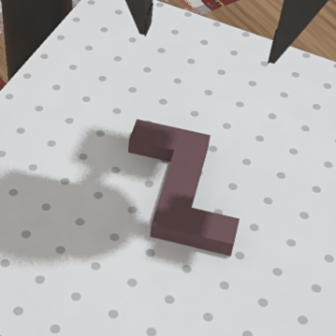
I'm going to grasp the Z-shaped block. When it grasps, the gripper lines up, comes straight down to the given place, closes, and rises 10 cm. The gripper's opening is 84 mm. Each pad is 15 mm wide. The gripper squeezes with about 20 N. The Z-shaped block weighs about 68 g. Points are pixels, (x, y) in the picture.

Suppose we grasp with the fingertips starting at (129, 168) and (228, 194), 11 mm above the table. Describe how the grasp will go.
It's held firmly, and lifts cleanly.
